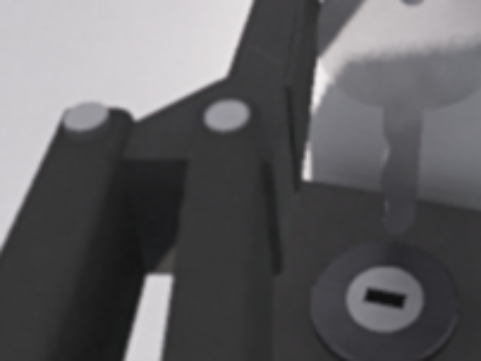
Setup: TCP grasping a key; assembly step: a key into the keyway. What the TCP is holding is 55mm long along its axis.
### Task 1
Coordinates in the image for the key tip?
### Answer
(394, 228)
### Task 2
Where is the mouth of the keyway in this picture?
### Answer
(385, 298)
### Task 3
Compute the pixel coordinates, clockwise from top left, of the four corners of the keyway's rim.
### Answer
(366, 286), (407, 294), (403, 310), (362, 302)
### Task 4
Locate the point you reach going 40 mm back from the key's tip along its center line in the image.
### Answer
(408, 42)
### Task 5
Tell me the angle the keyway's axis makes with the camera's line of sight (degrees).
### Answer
38°
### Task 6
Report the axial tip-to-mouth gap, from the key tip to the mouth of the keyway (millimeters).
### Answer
3.0 mm
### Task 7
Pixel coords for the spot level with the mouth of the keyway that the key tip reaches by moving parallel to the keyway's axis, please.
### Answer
(394, 241)
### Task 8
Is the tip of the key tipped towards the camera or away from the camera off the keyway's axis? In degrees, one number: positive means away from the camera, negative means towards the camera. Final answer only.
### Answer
0
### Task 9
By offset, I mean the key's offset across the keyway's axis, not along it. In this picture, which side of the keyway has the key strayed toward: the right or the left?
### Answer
It has strayed toward the right.
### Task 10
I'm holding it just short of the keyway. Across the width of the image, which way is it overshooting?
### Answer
To the right.
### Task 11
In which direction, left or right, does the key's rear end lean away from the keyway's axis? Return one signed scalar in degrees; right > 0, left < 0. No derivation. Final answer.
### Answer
2
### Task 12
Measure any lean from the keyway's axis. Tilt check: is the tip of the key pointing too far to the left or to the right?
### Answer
left
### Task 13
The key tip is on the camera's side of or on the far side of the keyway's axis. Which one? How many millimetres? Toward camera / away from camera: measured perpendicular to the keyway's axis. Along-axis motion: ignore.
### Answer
far side, 11.8 mm
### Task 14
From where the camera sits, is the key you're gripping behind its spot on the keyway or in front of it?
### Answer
Behind
